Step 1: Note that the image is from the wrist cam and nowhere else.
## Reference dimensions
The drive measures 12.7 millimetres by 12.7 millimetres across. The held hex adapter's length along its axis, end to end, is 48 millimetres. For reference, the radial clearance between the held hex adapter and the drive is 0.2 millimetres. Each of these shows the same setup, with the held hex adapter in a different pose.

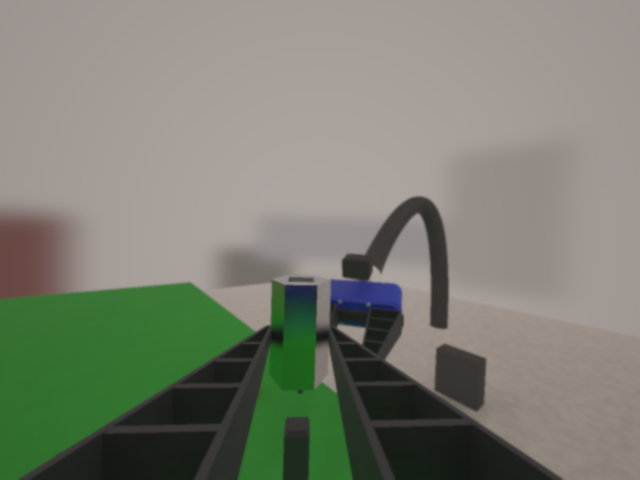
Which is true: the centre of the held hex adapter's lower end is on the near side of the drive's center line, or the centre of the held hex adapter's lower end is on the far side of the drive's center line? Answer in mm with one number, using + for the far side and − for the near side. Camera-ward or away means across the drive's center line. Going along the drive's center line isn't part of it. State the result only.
0.0
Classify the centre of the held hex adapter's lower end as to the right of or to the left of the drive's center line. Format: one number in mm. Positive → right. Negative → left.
0.0
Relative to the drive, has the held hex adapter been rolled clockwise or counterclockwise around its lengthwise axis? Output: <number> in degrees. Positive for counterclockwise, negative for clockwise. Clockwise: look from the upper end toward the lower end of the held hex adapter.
0
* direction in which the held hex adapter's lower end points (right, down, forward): [-0.03, 1.00, 0.03]

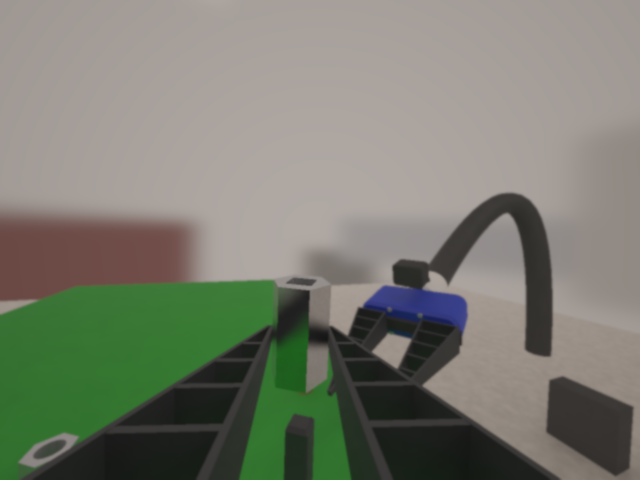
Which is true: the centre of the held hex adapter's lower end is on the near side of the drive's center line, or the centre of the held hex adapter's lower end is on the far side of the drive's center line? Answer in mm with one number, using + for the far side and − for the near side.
-4.6
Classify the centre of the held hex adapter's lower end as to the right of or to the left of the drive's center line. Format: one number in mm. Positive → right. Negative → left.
-1.7
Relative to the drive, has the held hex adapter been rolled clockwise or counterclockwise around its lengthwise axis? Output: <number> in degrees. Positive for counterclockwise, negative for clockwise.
+3
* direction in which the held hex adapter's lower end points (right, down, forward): [-0.04, 1.00, 0.09]

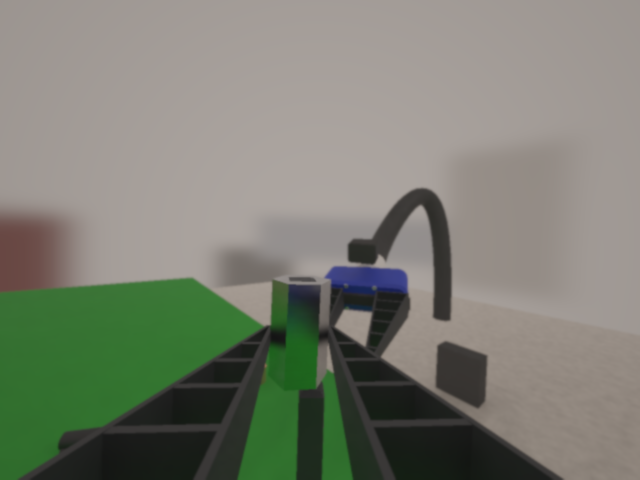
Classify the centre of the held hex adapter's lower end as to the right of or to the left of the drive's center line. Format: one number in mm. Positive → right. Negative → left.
-7.0
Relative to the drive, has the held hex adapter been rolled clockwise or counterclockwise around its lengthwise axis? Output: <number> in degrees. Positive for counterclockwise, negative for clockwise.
+6
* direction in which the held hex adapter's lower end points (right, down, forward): [-0.05, 1.00, 0.02]

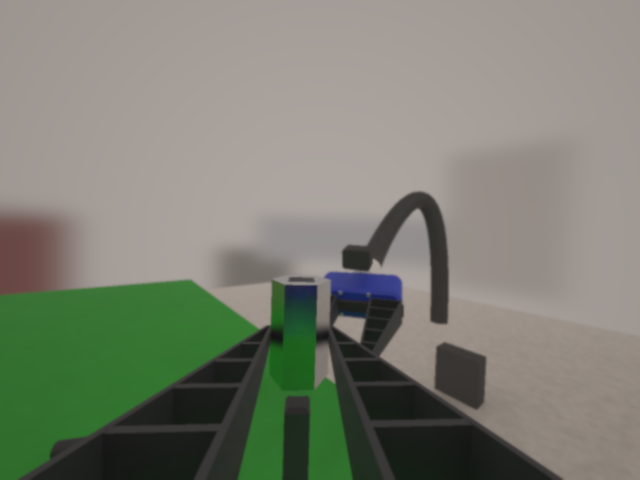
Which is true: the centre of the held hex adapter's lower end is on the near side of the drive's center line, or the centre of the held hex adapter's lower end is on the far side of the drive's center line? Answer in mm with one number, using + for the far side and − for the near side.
0.0
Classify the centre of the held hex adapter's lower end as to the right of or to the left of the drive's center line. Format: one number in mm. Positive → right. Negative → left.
+0.2
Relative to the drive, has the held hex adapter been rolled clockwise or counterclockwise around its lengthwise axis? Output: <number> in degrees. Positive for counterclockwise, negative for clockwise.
0
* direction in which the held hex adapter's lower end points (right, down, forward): [-0.03, 1.00, 0.03]

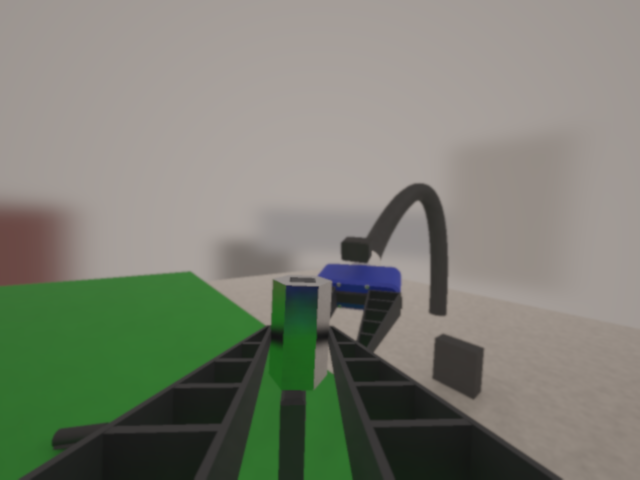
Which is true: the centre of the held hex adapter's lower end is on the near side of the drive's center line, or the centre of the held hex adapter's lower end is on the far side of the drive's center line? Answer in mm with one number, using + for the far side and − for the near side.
+0.3
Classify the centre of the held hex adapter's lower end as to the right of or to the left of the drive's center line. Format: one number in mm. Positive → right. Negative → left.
+1.9
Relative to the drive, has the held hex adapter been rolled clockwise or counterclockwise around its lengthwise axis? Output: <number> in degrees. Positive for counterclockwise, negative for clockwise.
0
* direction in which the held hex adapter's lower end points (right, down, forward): [-0.05, 1.00, 0.04]

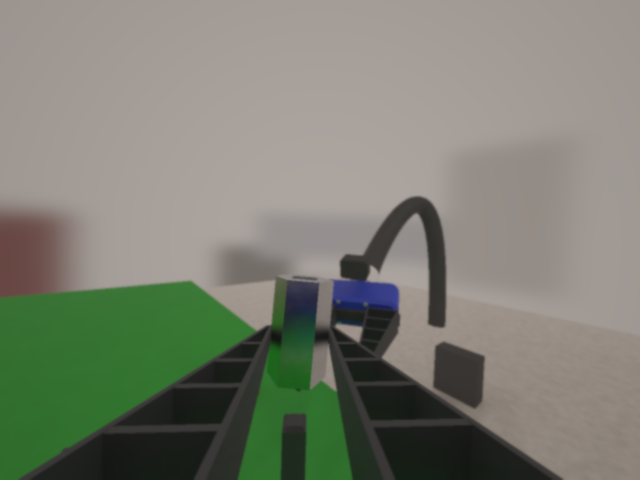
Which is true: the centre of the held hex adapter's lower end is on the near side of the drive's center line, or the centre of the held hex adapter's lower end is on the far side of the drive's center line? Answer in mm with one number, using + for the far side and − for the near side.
-7.6
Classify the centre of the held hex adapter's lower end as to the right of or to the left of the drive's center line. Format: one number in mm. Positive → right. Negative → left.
0.0
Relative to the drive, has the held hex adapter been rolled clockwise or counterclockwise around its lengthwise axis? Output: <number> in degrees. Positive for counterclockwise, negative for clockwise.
-4
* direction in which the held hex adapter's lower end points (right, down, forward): [-0.09, 1.00, -0.04]

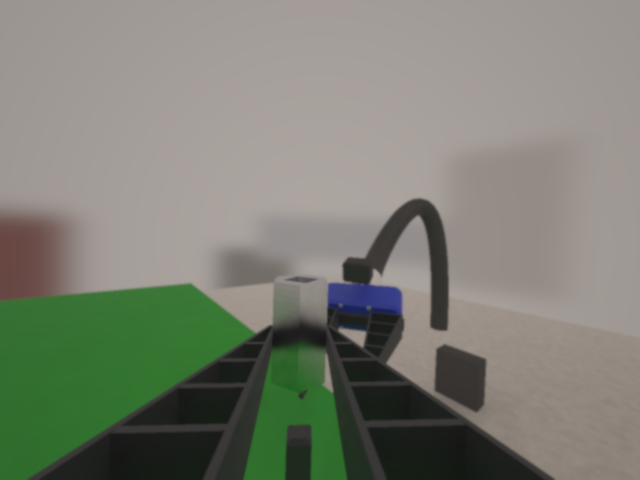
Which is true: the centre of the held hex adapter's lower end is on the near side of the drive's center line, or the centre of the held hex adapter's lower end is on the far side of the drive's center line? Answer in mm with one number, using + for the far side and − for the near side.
-1.0
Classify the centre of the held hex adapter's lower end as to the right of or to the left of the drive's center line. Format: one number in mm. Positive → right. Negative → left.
-1.2
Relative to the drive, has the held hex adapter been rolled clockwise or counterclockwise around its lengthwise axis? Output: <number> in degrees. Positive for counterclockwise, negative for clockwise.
-31
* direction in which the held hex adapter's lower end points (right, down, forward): [-0.03, 1.00, 0.03]

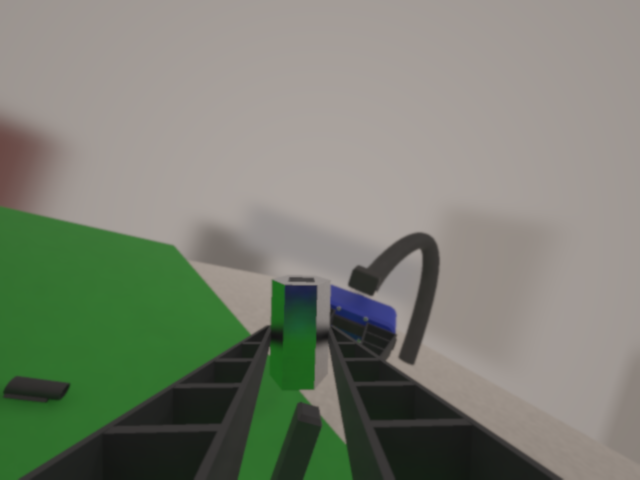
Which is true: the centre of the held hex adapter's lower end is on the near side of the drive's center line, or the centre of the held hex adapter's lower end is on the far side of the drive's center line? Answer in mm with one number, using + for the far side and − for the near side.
-2.7
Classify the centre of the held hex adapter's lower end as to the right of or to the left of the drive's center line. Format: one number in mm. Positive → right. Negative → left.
-11.5
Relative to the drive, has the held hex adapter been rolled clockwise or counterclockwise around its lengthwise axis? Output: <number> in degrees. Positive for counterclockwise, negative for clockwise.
-3
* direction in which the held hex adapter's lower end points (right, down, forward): [-0.03, 1.00, 0.03]
